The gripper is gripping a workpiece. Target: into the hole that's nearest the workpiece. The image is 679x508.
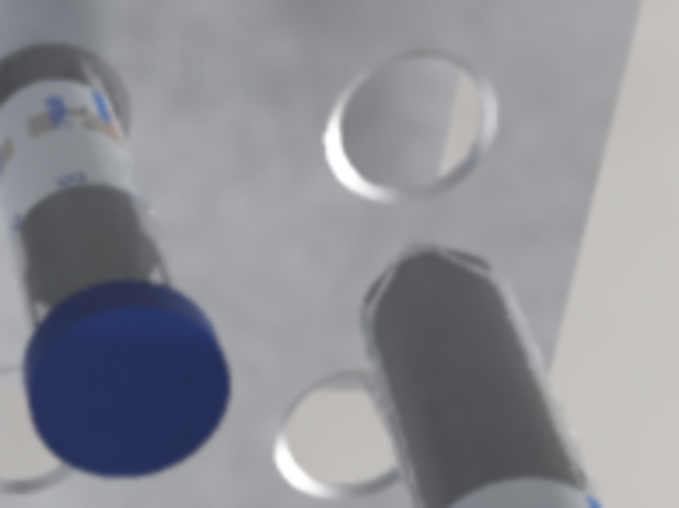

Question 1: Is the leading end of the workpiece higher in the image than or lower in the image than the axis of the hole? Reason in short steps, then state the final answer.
Leading end at (415,255), hole at (412,127)
Gap along the axis ≈ 25.3 mm
Pushed straight in, it lands at (356,161)
Its miss has a component of 34.5 px toward the bottom of the picture
Scale that way ≈ 7.43 px/mm
Offset = 34.5 / 7.43 = 4.6 mm
So: lower
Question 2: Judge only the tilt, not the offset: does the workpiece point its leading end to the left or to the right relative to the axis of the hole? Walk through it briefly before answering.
Leading end at (415,255)
30 mm back along its center line: (463,392)
If it were straight, that would be at (503,394)
The difference has a component of 38.9 px to the left
At about 9.99 px/mm, that's 38.9 / 9.99 = 3.9 mm
Its back end leans asin(3.9 / 30) = 7° that way, so its leading end points to the right
So: right
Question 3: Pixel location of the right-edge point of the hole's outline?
(484,127)
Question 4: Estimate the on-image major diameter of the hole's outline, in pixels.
153 px
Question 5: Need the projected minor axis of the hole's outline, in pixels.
126 px
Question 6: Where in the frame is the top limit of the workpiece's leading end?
(418,239)
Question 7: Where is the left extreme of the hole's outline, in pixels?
(340,127)
